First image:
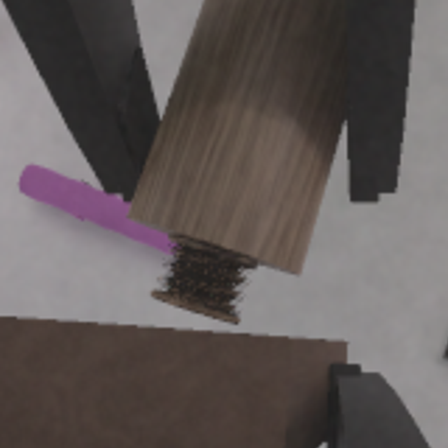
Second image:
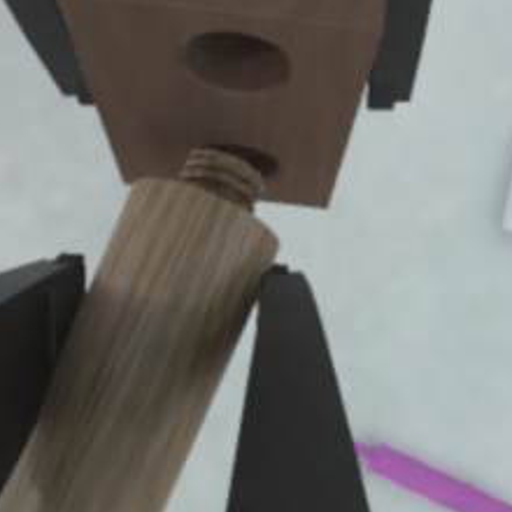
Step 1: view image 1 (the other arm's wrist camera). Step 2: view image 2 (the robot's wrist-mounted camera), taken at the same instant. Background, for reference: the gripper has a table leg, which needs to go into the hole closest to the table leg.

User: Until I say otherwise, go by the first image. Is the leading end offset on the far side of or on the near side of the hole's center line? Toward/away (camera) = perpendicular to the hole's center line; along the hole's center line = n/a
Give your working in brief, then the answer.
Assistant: The first image: leading end at (194, 310), hole at (192, 329)
The second image: leading end at (227, 169), hole at (236, 165)
Let g be the gap along the axis, d the offset away from the first image's camera, and s the offset to the right in the first image
s ≈ 0.1 mm
In the first image it looks 3.1 mm out along the axis: 1.0 g = 3.1
In the second image it looks 1.0 mm out along the axis: 0.91 g + 0.39 d + 0.13 s = 1.0
Solving: g = 3.1 mm, d = -4.7 mm
So: near side
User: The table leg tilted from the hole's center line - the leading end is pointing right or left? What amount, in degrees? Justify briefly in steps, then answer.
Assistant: Leading end at (194, 310)
30 mm back along its center line: (250, 134)
If it were straight, that would be at (207, 127)
The difference has a component of 43.5 px right
At about 6.18 px/mm, that's 43.5 / 6.18 = 7.0 mm
Its rear end leans asin(7.0 / 30) = 13° that way, so its leading end points left
So: left, 13 degrees
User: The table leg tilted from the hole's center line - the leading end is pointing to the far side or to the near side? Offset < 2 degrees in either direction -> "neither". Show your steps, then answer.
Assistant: If it were straight, the table leg would be seen about 91° from end-on
It's seen about 88° from end-on
Its rear end leans 91 - 88 = 3° to the near side, so its leading end points to the far side
So: far side
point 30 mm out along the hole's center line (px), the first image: (204, 152)
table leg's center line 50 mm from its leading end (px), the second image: (119, 420)
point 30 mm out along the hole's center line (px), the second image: (215, 312)
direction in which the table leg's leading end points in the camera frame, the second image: [0.35, -0.89, 0.30]
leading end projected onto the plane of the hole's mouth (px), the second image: (229, 155)
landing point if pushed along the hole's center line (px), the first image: (193, 329)
